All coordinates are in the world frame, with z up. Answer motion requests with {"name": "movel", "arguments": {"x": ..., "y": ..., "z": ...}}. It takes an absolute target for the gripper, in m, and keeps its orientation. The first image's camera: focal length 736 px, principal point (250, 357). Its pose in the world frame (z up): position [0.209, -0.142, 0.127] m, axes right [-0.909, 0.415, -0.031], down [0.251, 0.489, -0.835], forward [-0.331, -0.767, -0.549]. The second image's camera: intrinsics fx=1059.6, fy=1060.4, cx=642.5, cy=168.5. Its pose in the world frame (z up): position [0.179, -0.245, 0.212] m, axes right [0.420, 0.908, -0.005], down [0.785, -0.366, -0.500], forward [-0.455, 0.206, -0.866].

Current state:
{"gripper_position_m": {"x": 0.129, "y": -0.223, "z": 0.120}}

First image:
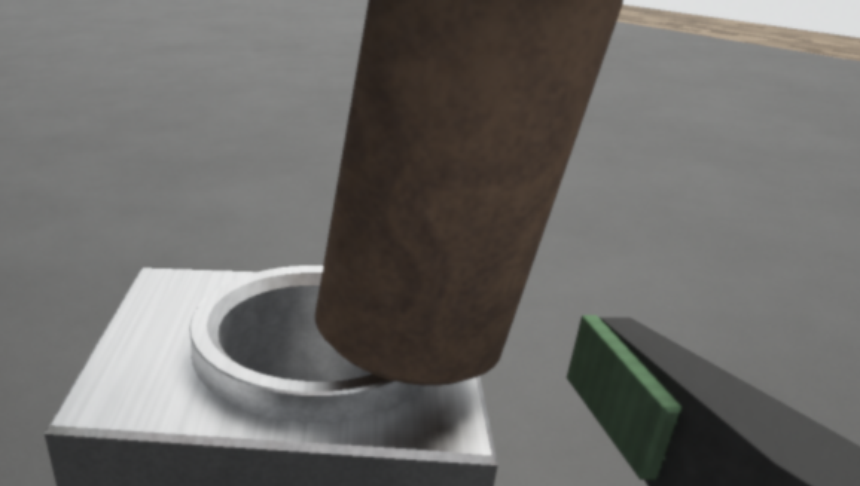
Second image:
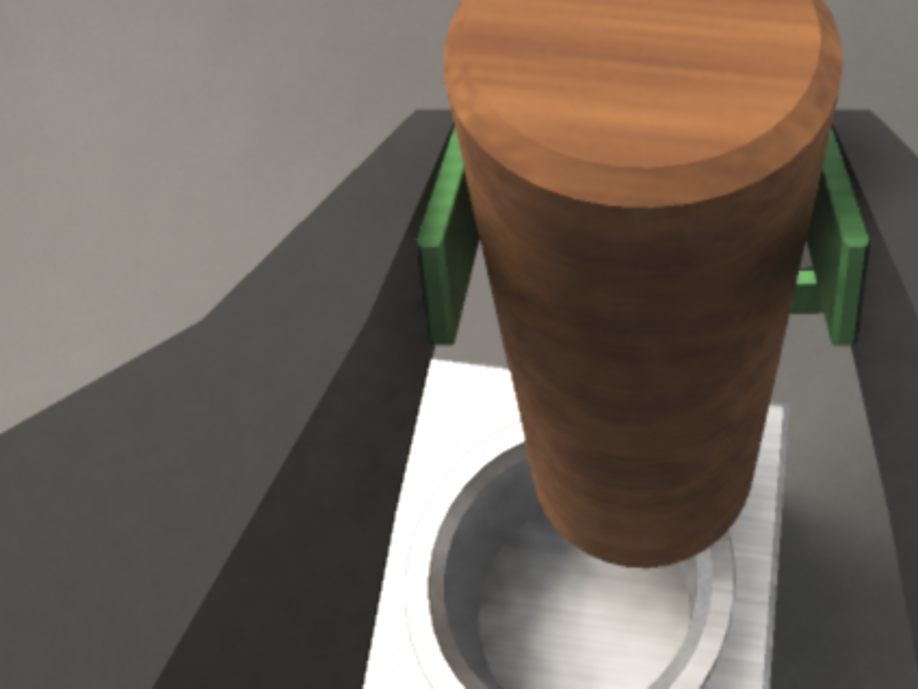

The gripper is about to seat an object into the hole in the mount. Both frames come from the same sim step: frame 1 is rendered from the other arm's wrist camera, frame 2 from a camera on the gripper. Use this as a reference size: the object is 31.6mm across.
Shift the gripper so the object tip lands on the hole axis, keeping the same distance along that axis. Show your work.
Now at {"x": 0.129, "y": -0.223, "z": 0.120}
Move by {"x": 0.009, "y": -0.015, "z": 0.000}
x: 0.129 + 0.009 = 0.138
y: -0.223 - 0.015 = -0.238
z: 0.120 + 0.000 = 0.120
Answer: {"name": "movel", "arguments": {"x": 0.138, "y": -0.238, "z": 0.120}}
